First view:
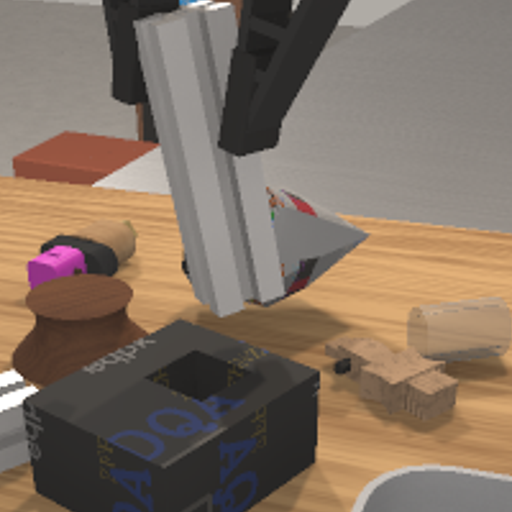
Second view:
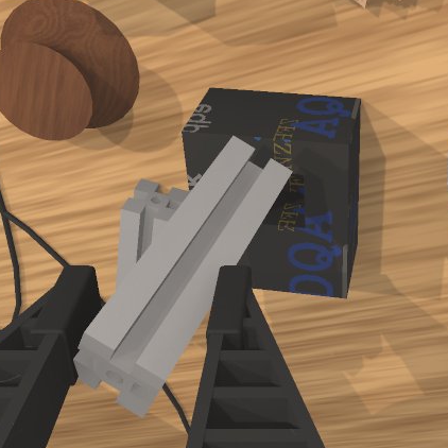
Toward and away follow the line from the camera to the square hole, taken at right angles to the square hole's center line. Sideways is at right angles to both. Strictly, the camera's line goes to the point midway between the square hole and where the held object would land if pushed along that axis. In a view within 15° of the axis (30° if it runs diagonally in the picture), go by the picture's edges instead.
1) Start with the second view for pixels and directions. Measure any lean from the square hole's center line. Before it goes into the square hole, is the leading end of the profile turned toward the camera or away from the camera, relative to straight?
toward
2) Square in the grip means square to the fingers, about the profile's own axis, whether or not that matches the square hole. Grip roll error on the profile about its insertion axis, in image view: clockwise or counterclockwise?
clockwise
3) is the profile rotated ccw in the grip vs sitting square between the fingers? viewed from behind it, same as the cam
no
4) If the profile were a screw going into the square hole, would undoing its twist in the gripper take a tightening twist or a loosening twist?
It would take a loosening twist of 25.4 degrees.
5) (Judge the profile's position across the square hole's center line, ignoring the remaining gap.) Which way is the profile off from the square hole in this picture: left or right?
left
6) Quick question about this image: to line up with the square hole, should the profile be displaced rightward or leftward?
It should be displaced rightward.
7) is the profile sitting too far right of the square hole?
no
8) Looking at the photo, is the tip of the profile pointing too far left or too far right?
It's pointing too far right.
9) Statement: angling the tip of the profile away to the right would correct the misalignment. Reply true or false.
false
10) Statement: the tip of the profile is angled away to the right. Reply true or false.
true
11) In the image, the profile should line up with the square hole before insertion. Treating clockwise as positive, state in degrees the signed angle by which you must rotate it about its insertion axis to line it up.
-27.0°
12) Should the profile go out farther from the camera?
Yes
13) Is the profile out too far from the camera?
No
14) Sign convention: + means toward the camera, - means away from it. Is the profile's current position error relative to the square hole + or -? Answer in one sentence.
The error is +.
